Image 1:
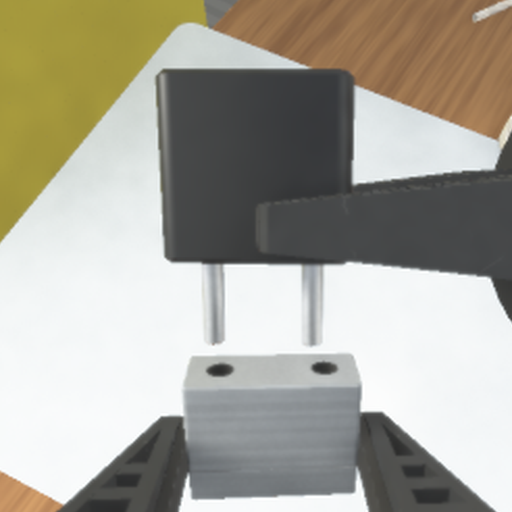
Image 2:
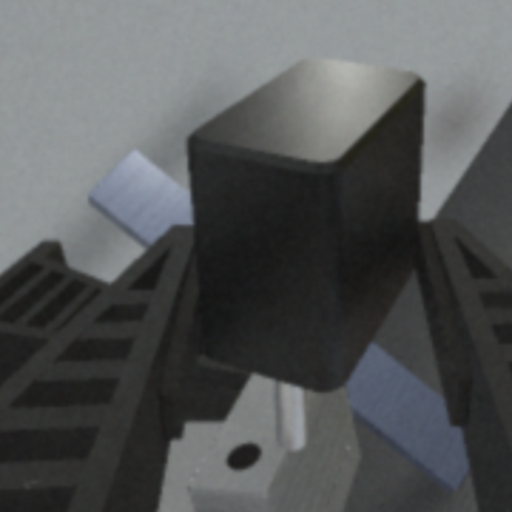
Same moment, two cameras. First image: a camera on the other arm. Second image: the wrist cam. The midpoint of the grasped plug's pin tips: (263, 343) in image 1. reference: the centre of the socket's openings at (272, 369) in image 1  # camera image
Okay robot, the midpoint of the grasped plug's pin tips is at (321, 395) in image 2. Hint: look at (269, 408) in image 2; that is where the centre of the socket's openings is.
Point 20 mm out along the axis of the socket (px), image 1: (271, 264)
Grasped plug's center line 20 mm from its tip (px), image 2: (319, 285)
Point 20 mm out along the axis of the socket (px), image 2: (239, 297)
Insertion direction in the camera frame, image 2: [0.16, 0.93, 0.34]
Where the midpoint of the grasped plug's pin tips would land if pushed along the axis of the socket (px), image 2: (322, 402)
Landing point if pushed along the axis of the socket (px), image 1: (263, 349)
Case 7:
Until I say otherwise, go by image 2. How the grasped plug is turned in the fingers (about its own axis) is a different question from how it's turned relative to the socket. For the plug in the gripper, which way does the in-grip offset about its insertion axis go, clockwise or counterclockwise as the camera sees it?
clockwise
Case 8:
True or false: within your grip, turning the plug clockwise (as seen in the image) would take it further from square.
True
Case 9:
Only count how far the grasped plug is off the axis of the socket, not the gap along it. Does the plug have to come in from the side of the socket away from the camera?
No
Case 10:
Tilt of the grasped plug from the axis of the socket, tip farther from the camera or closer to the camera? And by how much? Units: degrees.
6° farther
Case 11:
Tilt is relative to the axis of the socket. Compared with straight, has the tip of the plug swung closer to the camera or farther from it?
farther
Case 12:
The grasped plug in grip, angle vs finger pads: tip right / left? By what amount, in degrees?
0°
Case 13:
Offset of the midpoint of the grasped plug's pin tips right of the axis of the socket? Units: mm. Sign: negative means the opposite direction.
8.0
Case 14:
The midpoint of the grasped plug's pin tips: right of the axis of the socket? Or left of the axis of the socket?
Right
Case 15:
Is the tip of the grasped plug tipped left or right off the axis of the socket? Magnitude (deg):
9° left
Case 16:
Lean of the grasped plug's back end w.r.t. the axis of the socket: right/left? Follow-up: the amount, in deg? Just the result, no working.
9° right
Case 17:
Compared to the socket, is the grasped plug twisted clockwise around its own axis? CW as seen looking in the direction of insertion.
Yes
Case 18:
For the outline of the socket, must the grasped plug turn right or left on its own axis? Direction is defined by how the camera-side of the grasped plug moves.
Right
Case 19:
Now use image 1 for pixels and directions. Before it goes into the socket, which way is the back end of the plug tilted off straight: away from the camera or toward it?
The back end is tilted 11° away from the camera.
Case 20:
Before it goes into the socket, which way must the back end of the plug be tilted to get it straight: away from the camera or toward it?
The back end must be tilted 11° toward the camera.
